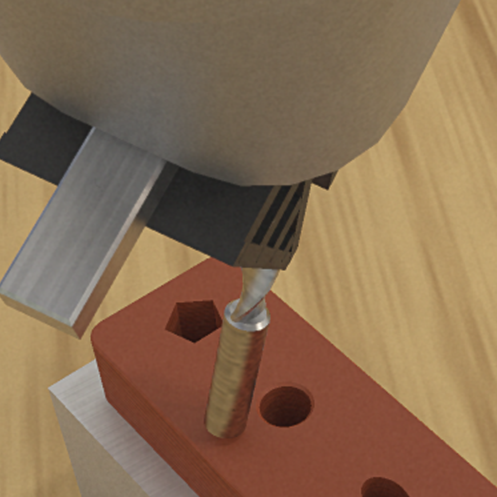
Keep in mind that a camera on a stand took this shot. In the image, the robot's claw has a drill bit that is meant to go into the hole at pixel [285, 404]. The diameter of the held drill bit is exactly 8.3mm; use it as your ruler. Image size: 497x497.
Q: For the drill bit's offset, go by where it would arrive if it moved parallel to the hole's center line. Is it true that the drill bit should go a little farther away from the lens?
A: Yes
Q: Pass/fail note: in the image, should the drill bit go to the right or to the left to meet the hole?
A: To the right
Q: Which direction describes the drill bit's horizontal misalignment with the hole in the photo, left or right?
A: Left
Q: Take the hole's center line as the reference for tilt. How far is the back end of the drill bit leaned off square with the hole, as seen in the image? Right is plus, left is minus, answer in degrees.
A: 13°
